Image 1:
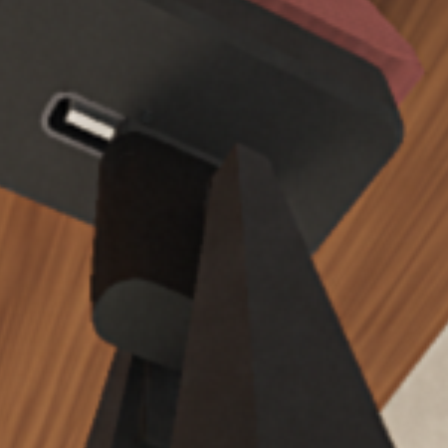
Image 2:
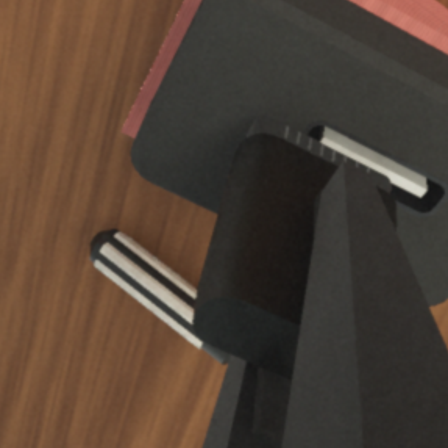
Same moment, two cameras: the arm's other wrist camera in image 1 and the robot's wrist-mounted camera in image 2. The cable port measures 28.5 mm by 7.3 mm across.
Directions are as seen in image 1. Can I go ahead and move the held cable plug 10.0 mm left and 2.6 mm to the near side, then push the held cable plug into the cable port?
No. Swing the held cable plug's back end 3.8° to the far side, pivoting on its leading end. Then make that move, and slide it straight in.
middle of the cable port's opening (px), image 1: [128, 144]
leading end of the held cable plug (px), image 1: [187, 163]
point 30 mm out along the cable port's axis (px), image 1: [119, 257]
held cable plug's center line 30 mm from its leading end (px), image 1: [196, 269]
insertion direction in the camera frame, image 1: [0.03, -0.56, 0.83]
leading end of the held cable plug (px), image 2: [319, 158]
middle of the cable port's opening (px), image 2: [373, 170]
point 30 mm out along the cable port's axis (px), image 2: [373, 277]
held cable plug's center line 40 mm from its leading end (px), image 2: [295, 321]
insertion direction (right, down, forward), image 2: [0.10, -0.58, 0.81]
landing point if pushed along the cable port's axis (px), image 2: [320, 154]
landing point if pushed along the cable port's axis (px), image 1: [187, 159]
